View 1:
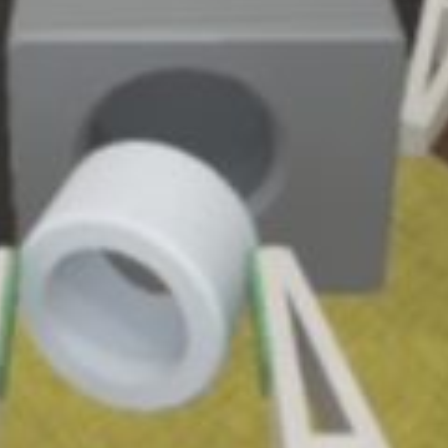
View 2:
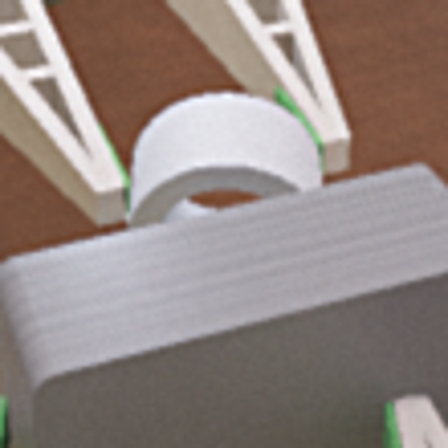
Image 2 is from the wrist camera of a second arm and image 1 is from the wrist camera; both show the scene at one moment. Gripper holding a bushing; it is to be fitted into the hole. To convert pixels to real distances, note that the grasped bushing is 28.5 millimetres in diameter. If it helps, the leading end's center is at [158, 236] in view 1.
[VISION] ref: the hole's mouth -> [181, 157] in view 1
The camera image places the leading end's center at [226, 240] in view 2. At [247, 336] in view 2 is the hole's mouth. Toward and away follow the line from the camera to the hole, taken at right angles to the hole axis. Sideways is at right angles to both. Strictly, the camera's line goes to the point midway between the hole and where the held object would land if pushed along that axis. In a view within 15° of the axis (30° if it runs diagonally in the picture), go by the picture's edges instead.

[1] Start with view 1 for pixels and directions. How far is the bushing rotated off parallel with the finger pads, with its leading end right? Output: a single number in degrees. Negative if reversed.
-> 21

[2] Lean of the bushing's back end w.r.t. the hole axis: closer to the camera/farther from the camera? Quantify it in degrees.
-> closer, 7 degrees

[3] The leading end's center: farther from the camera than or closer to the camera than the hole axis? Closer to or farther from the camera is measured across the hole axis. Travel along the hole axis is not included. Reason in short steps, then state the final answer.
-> View 1: leading end at [158, 236], hole at [181, 157]
View 2: leading end at [226, 240], hole at [247, 336]
Let g be the gap along the axis, d the offset away from view 1's camera, and s the offset to the right in view 1
s ≈ -3.8 mm
In view 1 it looks 9.9 mm out along the axis: 0.66 g + 0.75 d + 0.01 s = 9.9
In view 2 it looks 12.6 mm out along the axis: 0.73 g - 0.61 d + 0.3 s = 12.6
Solving: g = 17.2 mm, d = -1.9 mm
Answer: closer
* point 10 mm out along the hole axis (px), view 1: [184, 206]
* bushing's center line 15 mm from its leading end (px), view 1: [117, 310]
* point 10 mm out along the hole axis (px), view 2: [219, 287]
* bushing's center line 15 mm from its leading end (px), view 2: [226, 169]
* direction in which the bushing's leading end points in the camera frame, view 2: [-0.02, 0.50, -0.86]
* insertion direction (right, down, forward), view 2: [0.35, 0.38, -0.86]
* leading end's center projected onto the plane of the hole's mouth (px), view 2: [274, 319]
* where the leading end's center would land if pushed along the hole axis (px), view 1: [156, 149]
